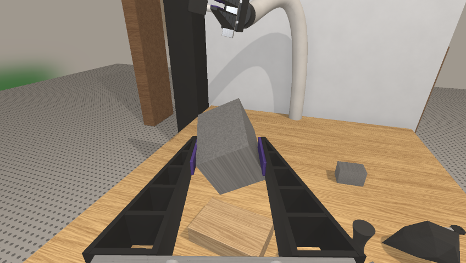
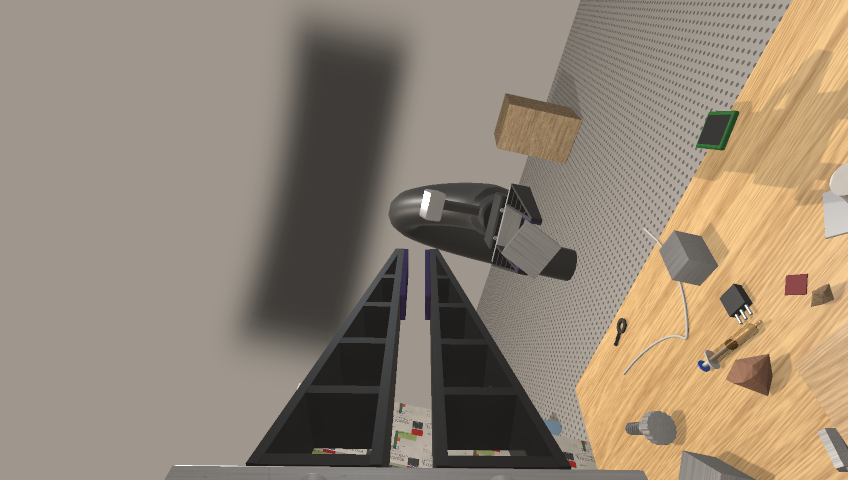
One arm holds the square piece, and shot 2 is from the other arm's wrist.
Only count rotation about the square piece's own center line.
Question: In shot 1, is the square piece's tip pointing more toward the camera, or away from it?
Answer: Away
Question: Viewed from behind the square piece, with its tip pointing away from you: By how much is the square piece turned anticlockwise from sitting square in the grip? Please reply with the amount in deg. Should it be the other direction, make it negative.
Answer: +24.1
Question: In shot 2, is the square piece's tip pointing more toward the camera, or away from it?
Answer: Toward
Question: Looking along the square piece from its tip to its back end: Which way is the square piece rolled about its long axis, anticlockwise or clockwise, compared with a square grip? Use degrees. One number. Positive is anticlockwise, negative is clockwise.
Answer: -24.1
